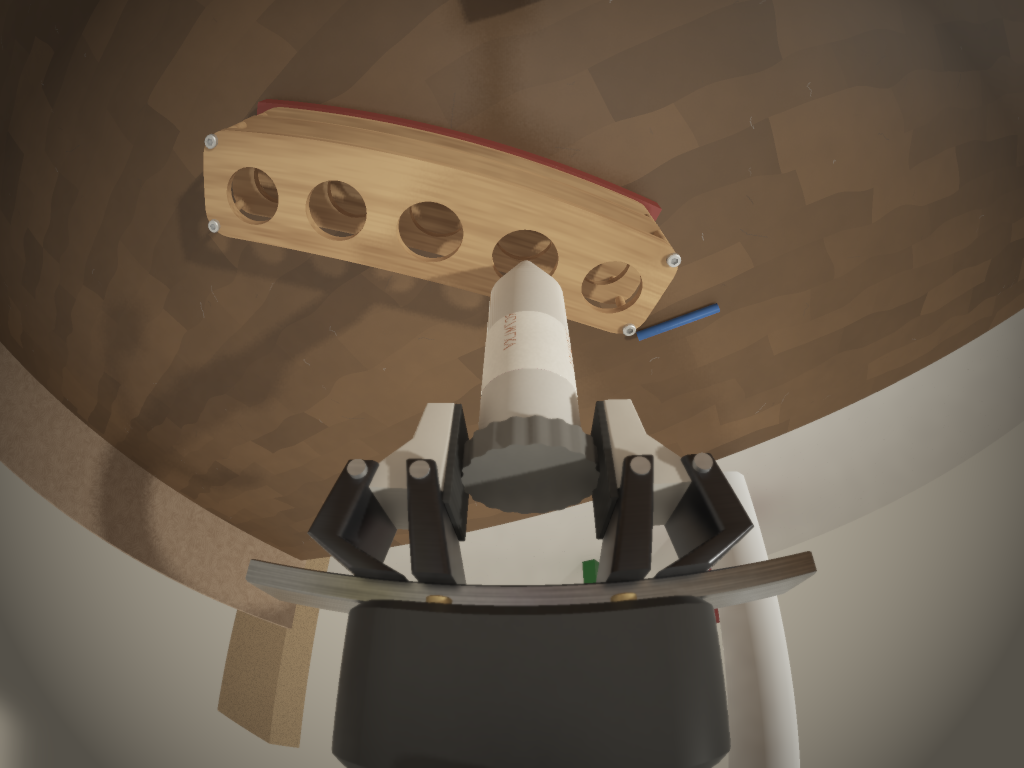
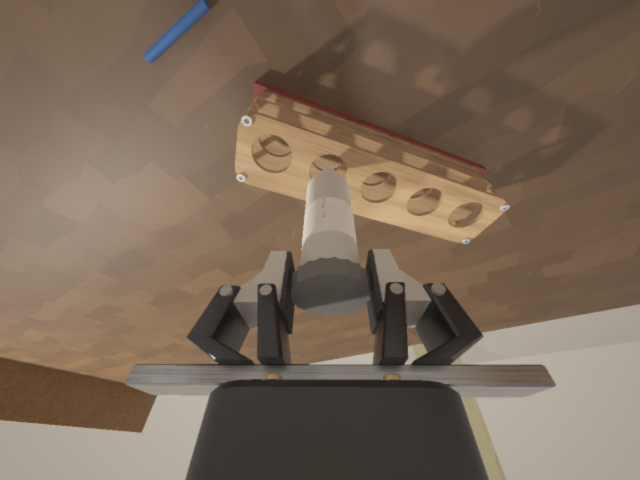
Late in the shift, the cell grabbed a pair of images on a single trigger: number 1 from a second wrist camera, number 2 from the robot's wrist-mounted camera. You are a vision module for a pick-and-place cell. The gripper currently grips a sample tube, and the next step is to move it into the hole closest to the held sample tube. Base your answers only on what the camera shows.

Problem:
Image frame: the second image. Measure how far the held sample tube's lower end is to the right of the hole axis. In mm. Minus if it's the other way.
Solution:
-0.3

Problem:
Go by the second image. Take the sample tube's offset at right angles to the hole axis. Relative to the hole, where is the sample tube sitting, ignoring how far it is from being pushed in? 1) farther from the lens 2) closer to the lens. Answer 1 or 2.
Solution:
2

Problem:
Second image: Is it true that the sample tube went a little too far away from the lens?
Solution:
No
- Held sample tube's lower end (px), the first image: (525, 267)
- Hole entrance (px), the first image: (525, 259)
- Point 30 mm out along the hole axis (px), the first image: (526, 298)
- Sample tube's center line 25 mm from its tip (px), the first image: (526, 300)
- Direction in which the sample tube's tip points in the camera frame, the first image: [0.01, -0.72, 0.69]
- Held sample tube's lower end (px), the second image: (327, 171)
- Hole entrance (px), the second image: (328, 172)
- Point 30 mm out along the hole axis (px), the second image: (328, 196)
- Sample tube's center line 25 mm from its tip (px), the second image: (328, 190)
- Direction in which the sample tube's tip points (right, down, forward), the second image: [0.01, -0.72, 0.69]
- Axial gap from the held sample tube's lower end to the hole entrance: 2.3 mm
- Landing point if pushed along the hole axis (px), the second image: (327, 169)
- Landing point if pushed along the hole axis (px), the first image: (525, 264)
